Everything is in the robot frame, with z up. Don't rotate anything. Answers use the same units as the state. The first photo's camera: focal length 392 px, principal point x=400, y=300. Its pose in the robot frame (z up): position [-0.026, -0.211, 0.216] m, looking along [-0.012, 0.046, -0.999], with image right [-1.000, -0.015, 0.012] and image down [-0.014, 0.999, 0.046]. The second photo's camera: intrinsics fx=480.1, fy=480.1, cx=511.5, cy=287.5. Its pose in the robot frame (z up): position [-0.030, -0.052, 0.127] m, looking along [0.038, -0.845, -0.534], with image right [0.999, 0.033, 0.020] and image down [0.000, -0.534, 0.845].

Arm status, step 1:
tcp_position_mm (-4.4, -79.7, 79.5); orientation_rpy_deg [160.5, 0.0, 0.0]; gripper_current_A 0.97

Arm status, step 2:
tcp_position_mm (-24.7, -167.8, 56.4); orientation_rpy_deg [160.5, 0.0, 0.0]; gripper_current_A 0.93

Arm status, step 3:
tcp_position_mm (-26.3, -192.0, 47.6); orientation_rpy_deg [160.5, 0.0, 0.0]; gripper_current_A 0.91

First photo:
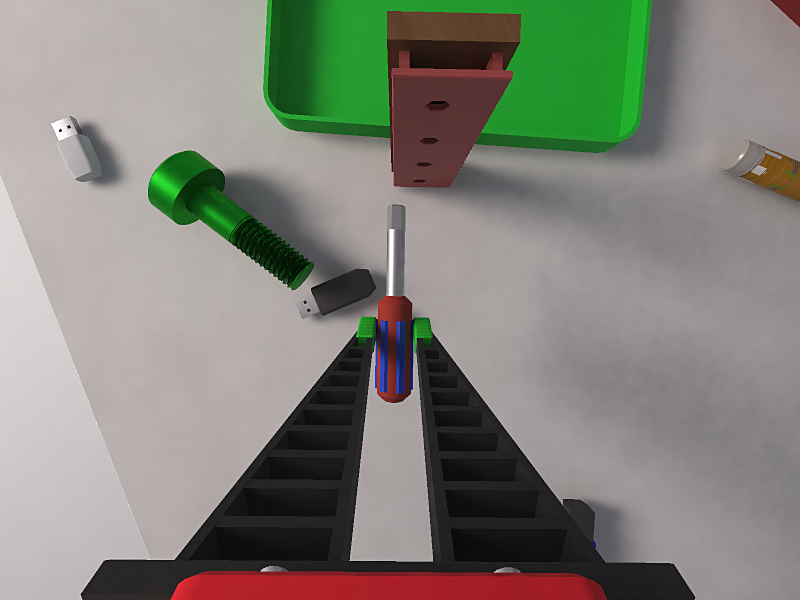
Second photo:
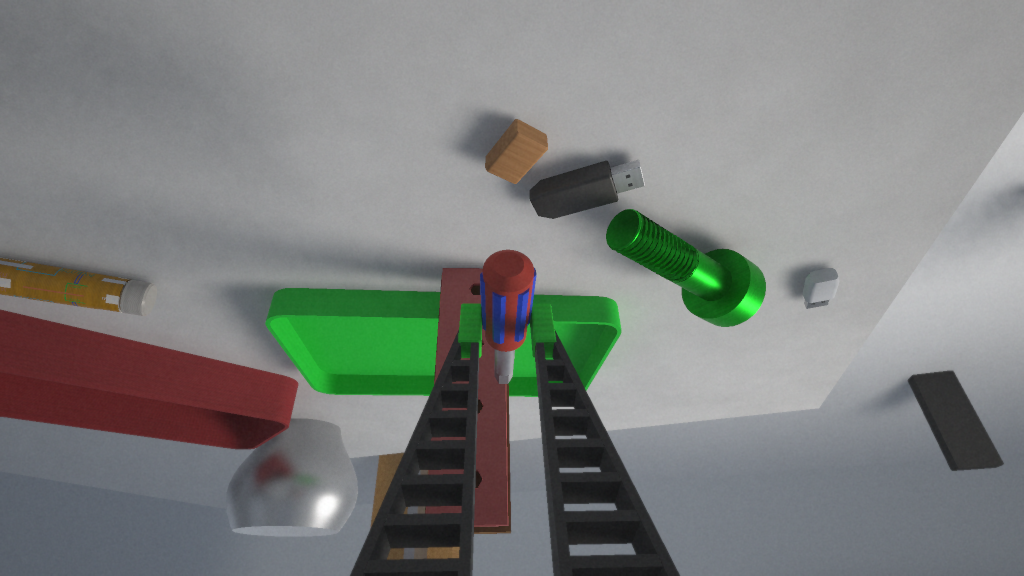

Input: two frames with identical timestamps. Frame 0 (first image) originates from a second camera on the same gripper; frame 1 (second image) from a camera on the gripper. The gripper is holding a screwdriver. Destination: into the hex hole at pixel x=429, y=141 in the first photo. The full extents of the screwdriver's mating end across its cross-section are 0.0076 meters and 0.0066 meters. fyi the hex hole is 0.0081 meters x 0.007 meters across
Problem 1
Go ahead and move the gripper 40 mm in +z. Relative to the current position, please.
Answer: (0.0, 0.0, 40.0)

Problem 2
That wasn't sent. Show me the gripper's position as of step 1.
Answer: (-4.4, -79.7, 79.5)

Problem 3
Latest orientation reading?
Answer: [160.5, 0.0, 0.0]
